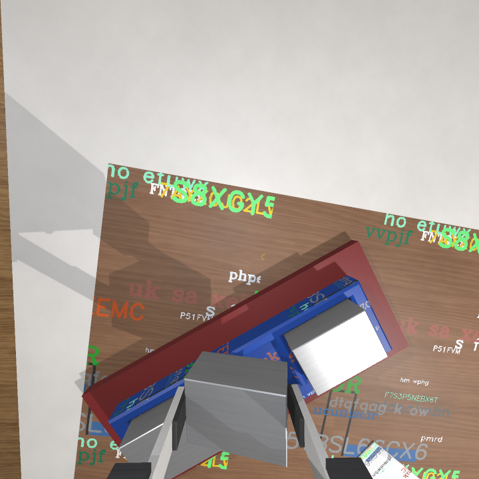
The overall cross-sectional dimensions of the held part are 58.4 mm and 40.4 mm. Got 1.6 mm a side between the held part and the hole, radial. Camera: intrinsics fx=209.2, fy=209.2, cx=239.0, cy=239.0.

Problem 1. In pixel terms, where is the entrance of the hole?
[253, 383]
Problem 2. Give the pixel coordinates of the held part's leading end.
[243, 384]
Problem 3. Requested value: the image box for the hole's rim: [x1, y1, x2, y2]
[204, 341, 299, 423]
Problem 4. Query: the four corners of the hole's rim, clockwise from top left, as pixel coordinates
[204, 380], [274, 341], [299, 385], [232, 423]
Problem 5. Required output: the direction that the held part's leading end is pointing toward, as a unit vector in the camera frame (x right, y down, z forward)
[0.24, -0.08, 0.97]
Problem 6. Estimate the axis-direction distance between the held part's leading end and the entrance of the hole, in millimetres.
18.8 mm
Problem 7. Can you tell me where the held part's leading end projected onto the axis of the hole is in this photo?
[256, 404]
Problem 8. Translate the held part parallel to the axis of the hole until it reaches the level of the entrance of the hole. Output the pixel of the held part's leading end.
[241, 365]
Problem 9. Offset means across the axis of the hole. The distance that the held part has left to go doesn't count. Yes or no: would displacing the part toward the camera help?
No
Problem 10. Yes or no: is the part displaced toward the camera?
Yes
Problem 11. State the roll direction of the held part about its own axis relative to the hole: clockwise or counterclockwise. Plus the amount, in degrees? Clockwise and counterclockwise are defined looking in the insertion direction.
Clockwise, 27 degrees
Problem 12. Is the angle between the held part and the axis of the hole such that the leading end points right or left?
Right
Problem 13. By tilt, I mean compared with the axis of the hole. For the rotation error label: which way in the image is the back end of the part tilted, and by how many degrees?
Left, 17°
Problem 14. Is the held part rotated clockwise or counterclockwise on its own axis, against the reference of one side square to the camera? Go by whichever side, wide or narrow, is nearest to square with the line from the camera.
Counterclockwise
